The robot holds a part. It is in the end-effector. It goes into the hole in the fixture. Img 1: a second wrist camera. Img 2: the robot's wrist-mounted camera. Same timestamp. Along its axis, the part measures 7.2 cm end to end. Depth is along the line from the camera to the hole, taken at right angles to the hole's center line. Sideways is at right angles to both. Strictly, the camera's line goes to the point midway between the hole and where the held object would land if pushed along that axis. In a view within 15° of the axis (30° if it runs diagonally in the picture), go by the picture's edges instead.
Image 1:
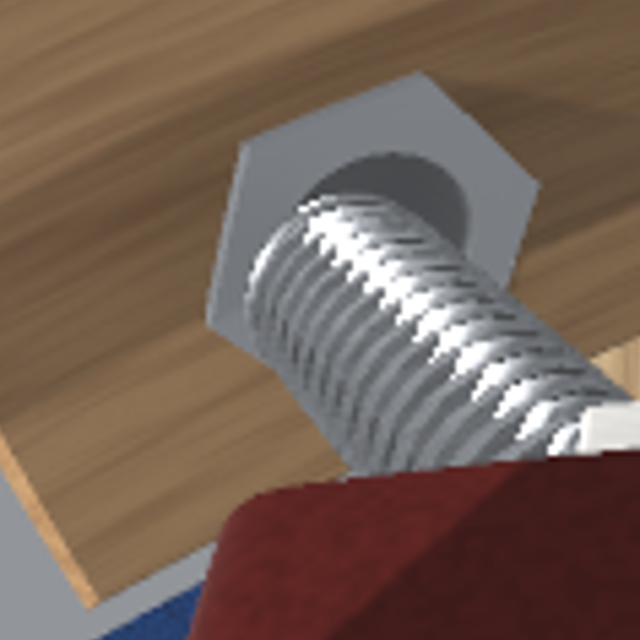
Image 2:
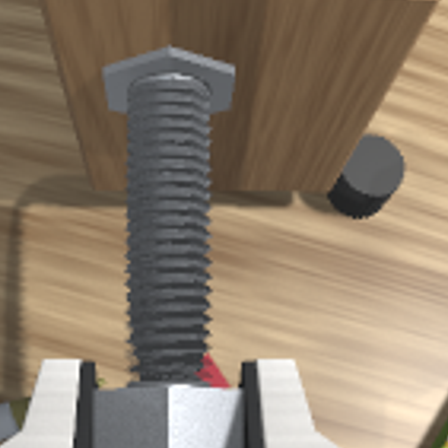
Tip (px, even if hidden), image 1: [336, 283]
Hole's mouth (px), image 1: [378, 251]
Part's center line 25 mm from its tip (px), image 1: [485, 437]
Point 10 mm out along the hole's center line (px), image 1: [423, 304]
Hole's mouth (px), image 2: [169, 92]
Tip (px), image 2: [168, 89]
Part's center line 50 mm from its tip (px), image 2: [168, 352]
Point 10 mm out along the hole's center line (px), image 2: [169, 137]
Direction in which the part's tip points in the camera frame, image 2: [0.00, -0.99, 0.12]
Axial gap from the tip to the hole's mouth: 0.0017 m
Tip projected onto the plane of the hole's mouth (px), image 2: [168, 82]
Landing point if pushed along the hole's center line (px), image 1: [330, 275]
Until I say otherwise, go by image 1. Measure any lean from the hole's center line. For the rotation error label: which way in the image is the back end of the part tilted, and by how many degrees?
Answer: Right, 4°
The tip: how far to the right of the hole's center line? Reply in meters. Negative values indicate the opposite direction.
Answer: -0.0041
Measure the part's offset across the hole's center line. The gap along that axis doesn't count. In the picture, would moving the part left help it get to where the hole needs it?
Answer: No
